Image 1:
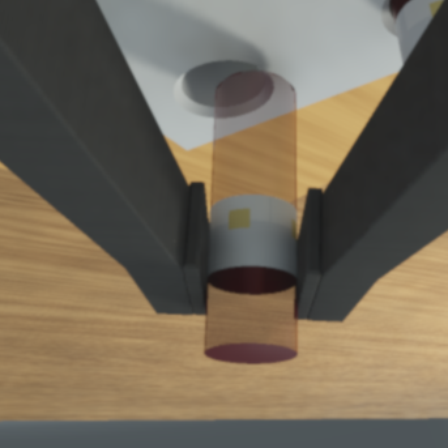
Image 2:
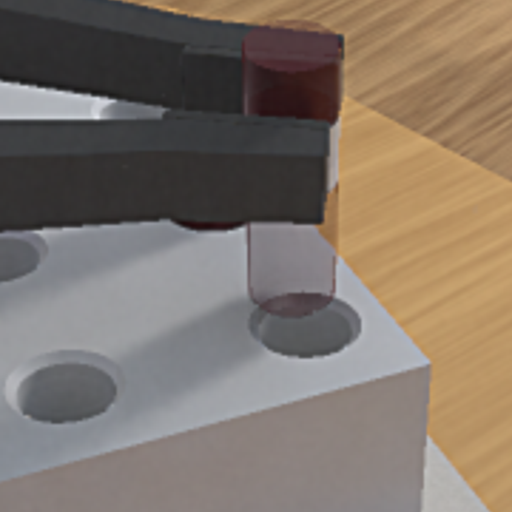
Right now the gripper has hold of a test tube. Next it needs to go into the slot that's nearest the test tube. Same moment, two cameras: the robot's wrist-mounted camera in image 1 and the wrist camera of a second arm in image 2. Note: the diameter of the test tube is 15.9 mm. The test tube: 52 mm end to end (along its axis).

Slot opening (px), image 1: [224, 91]
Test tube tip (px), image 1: [255, 91]
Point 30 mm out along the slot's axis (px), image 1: [236, 228]
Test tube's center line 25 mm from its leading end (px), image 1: [253, 207]
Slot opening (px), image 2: [305, 324]
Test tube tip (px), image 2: [291, 291]
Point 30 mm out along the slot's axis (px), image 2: [307, 179]
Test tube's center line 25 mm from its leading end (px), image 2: [291, 180]
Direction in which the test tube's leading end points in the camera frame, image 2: [-0.02, 0.78, 0.62]
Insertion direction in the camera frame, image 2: [-0.02, 0.85, 0.53]
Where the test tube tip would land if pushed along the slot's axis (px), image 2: [291, 303]
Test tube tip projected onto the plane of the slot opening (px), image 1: [254, 80]
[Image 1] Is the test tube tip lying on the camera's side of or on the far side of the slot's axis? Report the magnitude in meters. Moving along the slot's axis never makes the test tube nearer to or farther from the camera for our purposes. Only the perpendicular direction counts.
0.0028 m to the camera's side
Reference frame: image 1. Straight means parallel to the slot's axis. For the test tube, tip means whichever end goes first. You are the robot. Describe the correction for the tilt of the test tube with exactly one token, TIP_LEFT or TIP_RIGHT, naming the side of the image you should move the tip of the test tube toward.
TIP_LEFT
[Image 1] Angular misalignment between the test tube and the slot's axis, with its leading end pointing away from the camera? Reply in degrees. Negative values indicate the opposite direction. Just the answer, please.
0.2
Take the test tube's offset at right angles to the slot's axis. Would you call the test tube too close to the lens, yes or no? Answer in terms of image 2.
No
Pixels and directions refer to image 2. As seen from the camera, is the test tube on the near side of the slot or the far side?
far
